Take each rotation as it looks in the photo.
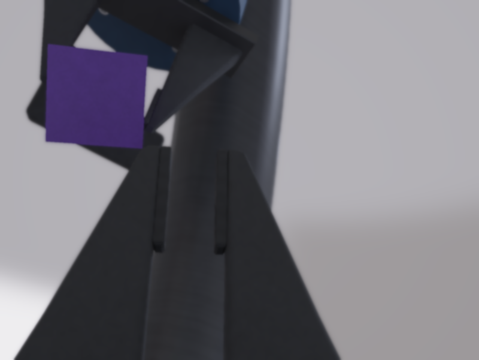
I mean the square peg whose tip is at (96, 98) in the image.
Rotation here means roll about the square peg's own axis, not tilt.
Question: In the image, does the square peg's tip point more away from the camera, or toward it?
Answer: toward
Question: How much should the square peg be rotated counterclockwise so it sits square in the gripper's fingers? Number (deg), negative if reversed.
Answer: -21.0
